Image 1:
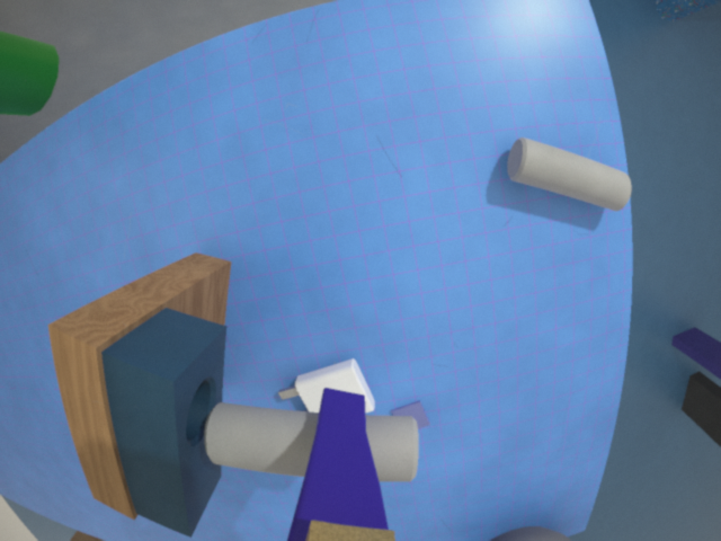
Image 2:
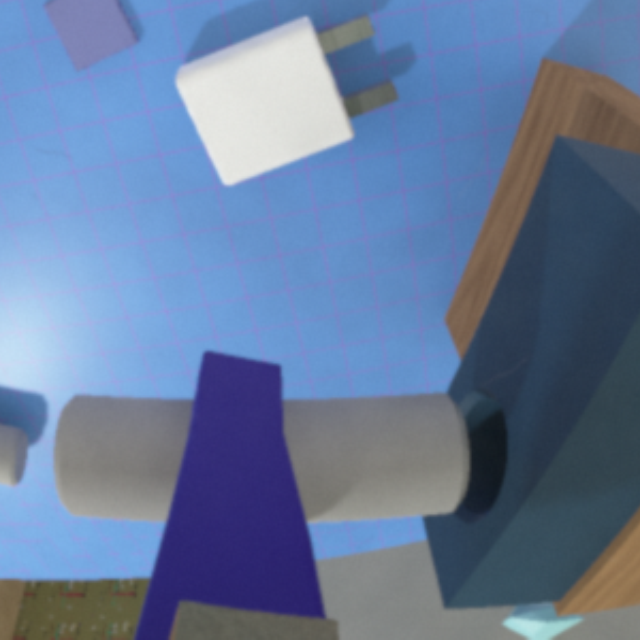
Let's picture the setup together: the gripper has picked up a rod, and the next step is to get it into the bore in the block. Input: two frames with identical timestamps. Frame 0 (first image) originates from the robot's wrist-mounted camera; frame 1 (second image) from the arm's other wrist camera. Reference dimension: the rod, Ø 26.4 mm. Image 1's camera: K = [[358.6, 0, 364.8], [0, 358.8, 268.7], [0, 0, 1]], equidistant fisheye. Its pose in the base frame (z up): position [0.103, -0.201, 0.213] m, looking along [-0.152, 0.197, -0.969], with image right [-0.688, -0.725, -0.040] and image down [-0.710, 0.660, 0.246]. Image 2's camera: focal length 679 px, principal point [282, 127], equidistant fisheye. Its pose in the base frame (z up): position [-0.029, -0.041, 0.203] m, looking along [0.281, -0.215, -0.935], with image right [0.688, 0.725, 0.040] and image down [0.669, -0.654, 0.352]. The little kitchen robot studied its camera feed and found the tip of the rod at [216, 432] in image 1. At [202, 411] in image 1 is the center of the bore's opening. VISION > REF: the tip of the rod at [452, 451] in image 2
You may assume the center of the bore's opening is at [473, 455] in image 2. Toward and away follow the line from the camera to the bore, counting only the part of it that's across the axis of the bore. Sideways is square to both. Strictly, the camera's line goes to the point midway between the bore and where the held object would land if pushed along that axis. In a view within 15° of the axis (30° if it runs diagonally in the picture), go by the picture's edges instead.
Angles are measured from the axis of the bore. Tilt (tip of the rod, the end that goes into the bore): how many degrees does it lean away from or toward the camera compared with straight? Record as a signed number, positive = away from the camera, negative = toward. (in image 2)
-8.9°
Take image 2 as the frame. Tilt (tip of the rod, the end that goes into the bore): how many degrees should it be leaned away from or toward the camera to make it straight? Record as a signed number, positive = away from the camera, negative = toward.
8.9°
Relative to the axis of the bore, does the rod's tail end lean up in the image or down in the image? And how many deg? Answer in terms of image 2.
8.3° down
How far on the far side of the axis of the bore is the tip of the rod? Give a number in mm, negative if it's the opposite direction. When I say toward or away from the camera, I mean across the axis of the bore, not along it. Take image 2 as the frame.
-6.5
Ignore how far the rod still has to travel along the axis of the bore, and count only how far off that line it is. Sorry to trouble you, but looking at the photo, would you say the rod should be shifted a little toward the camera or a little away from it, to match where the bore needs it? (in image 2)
away
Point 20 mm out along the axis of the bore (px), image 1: [246, 426]
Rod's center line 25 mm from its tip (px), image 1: [273, 441]
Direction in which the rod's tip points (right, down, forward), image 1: [-1.00, -0.03, 0.03]
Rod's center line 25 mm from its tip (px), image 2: [335, 459]
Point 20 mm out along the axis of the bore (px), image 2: [390, 451]
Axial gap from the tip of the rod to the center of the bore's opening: 8.3 mm
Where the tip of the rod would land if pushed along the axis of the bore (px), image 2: [487, 453]
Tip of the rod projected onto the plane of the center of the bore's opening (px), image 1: [198, 426]
